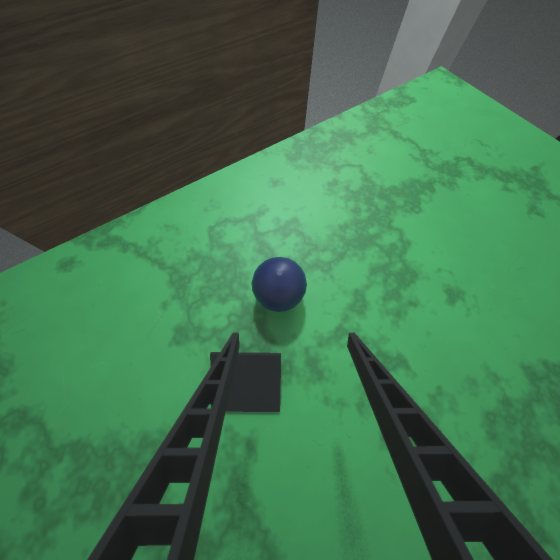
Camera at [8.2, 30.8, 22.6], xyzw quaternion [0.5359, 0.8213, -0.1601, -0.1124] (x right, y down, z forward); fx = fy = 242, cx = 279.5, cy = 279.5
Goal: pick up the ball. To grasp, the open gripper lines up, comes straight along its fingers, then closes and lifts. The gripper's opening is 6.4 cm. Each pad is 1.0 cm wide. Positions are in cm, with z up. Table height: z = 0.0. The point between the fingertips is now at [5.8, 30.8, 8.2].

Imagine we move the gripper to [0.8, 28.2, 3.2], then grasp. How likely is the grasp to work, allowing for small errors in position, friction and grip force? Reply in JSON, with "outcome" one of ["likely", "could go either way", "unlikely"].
{"outcome": "likely"}

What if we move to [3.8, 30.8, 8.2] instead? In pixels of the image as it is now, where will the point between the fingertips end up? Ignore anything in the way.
[305, 309]

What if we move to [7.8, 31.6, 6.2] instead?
[290, 379]

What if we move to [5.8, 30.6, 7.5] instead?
[288, 339]

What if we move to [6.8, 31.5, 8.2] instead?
[297, 360]

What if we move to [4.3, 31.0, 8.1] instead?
[305, 318]

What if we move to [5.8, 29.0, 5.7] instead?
[266, 333]

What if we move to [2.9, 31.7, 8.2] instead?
[323, 302]

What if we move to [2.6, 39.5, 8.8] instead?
[458, 348]
